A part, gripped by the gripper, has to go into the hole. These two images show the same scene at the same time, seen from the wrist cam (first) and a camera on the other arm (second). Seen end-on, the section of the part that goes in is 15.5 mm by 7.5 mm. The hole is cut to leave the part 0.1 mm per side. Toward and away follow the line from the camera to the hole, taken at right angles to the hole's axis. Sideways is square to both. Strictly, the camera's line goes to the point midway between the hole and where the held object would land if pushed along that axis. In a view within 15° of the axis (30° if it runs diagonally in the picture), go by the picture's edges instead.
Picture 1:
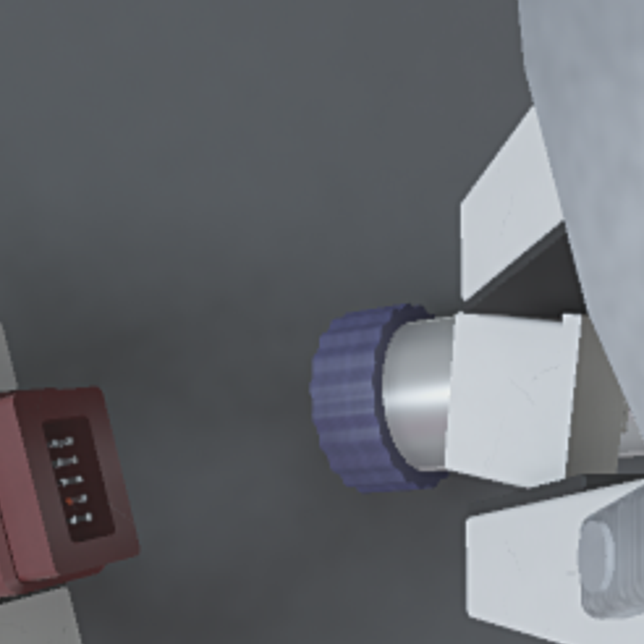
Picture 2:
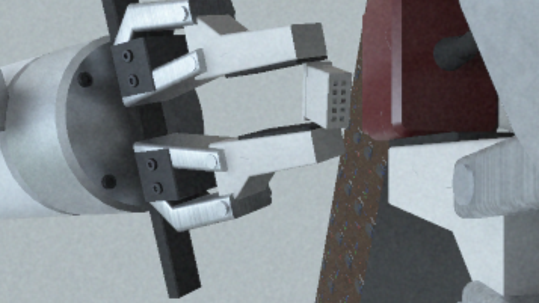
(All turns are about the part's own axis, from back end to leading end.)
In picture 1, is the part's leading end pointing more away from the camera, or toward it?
Away
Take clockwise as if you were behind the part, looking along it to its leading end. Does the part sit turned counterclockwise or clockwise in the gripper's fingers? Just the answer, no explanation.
Counterclockwise
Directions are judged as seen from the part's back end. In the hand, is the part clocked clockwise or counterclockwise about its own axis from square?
Counterclockwise
